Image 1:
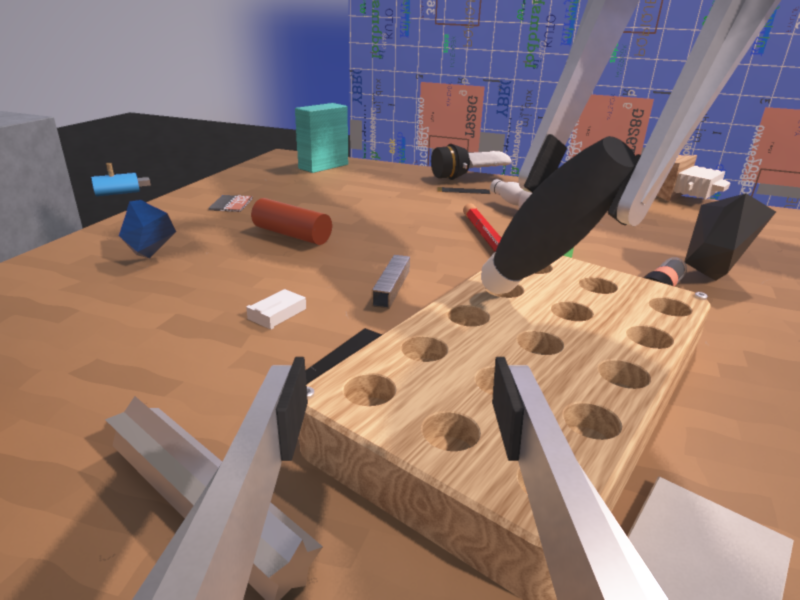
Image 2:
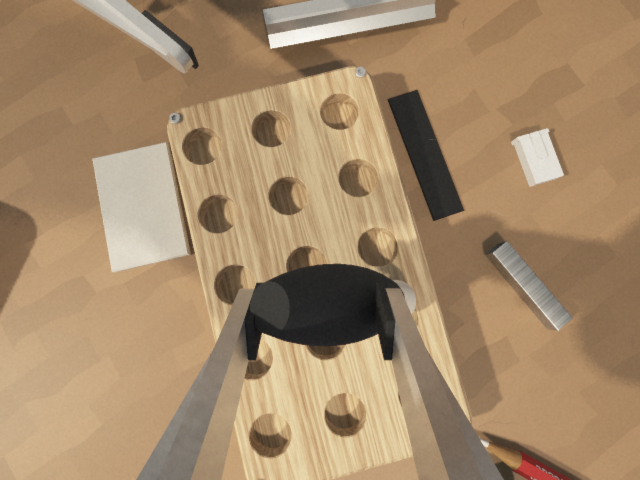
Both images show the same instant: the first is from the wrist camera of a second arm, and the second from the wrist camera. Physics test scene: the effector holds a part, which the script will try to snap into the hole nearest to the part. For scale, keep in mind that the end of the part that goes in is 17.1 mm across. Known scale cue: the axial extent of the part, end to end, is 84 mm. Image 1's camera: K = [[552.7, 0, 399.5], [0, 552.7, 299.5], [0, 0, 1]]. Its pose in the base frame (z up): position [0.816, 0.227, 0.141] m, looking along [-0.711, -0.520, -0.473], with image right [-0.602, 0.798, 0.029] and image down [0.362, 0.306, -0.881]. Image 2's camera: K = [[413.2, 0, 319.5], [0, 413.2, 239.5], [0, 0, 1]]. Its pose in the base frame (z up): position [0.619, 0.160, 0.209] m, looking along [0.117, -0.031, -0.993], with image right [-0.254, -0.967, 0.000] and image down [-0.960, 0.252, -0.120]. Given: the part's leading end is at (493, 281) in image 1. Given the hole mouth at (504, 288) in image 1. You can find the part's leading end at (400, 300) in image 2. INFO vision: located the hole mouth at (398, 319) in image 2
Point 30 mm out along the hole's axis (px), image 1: (512, 228)
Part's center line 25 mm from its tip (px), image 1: (523, 250)
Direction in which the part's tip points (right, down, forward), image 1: [-0.38, 0.50, 0.78]
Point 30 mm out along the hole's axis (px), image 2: (413, 324)
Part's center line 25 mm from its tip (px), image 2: (373, 301)
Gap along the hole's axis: 6.1 mm
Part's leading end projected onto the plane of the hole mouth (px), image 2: (397, 299)
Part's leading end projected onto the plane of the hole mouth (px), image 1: (492, 293)

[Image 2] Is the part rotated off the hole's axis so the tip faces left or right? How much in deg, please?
34.9° right

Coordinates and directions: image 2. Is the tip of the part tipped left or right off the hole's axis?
Right

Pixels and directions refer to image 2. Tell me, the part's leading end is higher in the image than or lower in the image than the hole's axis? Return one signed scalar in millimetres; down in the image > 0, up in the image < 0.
-8.4

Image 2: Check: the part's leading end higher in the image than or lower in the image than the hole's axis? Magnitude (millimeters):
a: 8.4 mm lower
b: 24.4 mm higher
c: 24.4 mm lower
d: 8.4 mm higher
d
